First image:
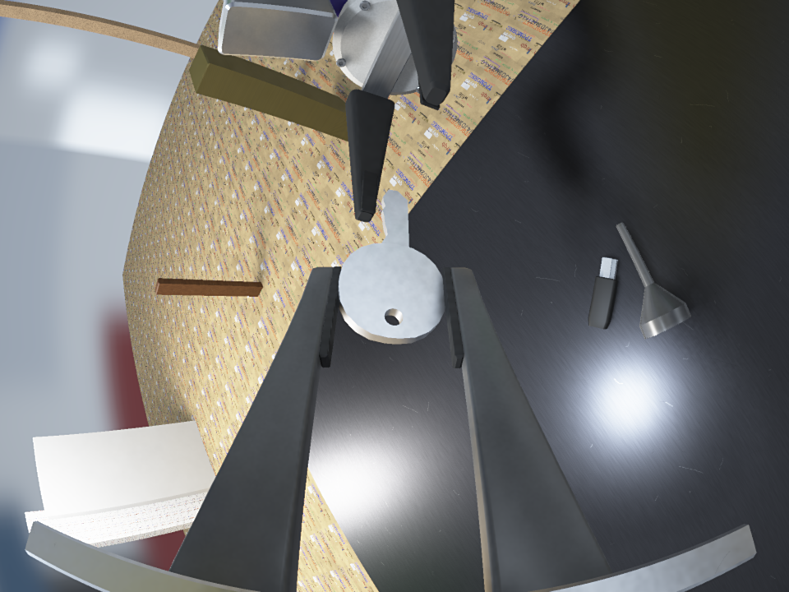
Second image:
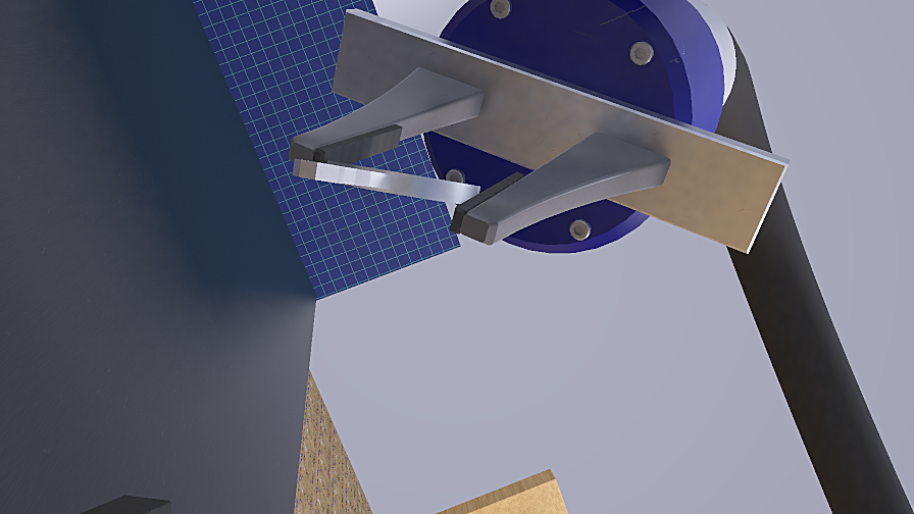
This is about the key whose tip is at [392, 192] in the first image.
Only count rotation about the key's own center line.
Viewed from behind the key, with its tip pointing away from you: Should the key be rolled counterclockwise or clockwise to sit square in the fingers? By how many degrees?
Counterclockwise, 12 degrees
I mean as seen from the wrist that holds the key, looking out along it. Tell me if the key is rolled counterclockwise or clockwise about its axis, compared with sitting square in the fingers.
Clockwise
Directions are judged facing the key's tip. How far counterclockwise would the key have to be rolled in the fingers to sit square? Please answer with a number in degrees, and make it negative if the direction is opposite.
-12
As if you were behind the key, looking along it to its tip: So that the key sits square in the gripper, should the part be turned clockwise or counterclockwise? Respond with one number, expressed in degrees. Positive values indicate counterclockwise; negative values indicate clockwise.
12
